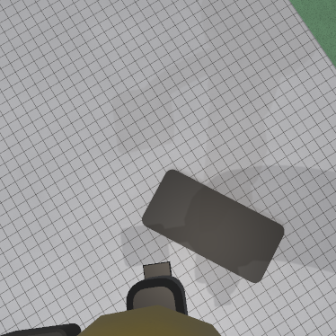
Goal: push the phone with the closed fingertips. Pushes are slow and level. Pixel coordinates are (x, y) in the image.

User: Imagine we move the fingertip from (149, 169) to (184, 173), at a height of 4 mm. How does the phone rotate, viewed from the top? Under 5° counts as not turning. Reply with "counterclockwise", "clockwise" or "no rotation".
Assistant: clockwise
